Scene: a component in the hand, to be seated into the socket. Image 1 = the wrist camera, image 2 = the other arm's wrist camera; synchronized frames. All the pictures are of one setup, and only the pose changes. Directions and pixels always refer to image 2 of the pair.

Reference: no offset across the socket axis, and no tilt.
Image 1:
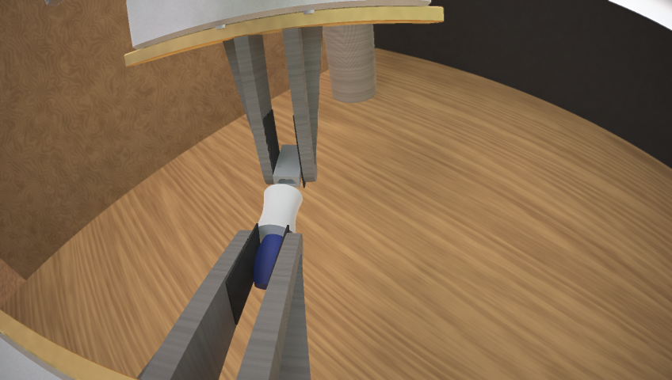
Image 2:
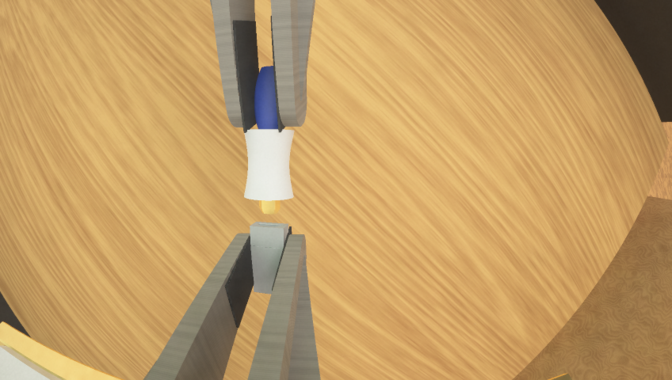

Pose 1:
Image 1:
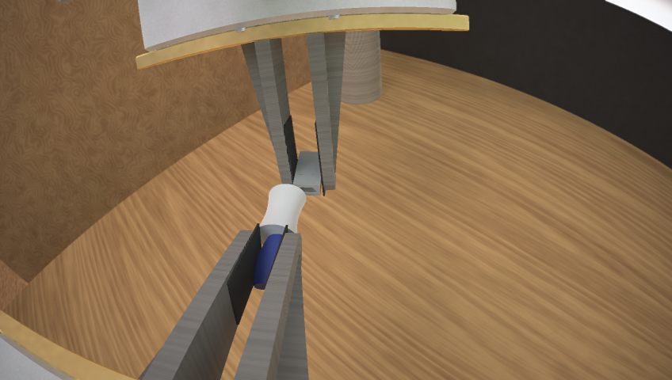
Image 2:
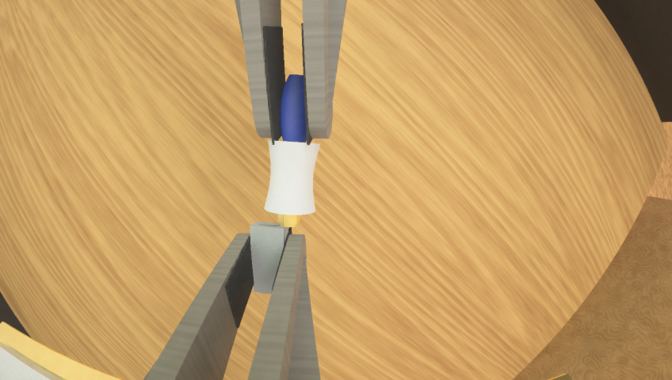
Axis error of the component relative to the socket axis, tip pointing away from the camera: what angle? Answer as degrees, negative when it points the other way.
1

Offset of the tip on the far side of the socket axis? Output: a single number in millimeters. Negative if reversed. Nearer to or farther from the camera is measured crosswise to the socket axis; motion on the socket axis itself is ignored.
-3.1

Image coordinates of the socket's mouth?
(269, 224)

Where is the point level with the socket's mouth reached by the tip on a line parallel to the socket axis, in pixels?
(289, 227)

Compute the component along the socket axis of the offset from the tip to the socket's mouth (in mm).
0.3 mm

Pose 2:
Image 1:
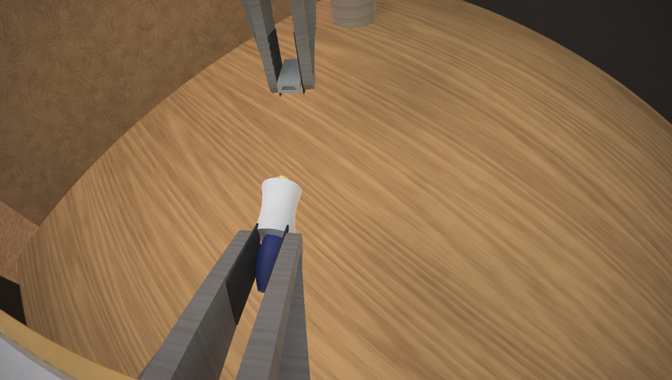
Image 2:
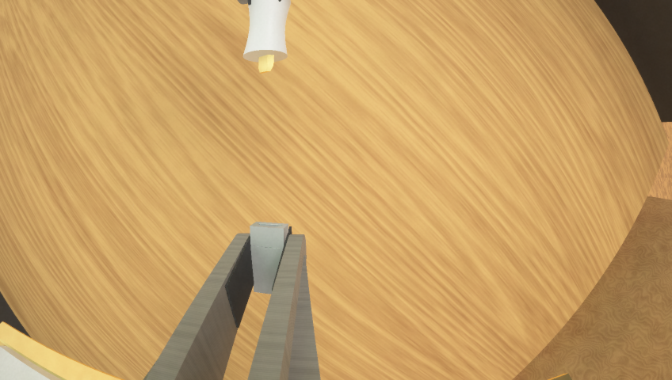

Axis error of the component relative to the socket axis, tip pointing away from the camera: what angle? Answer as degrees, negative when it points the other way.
0

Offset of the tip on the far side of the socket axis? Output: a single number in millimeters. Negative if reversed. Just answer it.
6.6

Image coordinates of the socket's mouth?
(269, 224)

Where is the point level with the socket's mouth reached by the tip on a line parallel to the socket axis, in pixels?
(262, 220)

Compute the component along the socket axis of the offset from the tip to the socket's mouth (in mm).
50.8 mm
